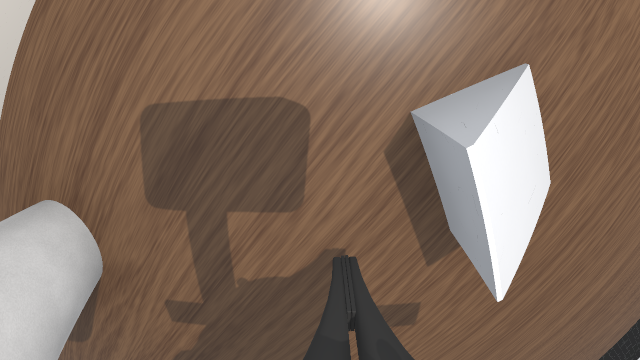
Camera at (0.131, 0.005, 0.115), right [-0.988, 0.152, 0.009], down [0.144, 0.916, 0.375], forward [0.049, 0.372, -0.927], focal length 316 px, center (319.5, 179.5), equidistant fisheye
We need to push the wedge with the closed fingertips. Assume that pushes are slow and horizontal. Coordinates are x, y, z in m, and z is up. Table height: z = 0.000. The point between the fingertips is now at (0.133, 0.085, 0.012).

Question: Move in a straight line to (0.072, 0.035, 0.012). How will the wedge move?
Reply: It slides, and turns clockwise by about 35° (seen from above).

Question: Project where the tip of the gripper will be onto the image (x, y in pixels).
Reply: (488, 127)
